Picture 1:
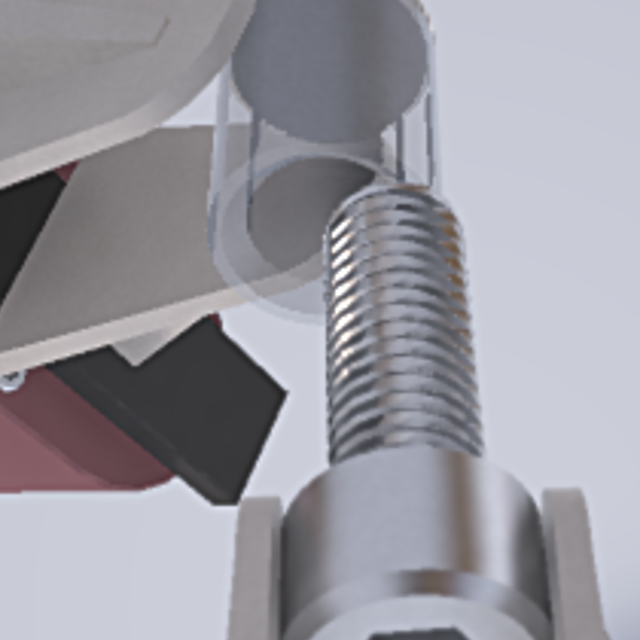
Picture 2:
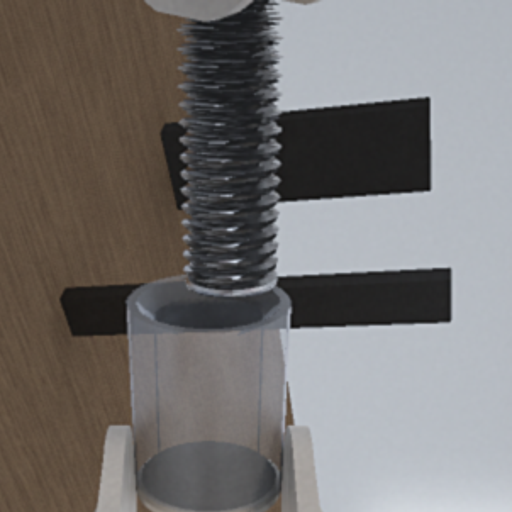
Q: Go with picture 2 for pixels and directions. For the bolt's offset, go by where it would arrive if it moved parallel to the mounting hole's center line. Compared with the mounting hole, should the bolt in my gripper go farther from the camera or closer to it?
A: It should go closer to the camera.

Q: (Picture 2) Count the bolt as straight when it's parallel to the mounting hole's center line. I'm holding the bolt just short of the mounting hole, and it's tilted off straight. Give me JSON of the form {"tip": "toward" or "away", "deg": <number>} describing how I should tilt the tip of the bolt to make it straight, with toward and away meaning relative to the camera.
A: {"tip": "away", "deg": 2}

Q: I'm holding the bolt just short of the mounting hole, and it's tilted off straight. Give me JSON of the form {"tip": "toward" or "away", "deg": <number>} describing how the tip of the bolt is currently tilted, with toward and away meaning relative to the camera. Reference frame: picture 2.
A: {"tip": "toward", "deg": 2}

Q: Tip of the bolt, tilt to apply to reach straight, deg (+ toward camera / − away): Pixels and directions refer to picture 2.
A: -2°

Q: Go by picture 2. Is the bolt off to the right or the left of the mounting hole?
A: It's off to the right.

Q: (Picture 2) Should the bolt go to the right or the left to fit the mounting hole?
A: It should go to the left.
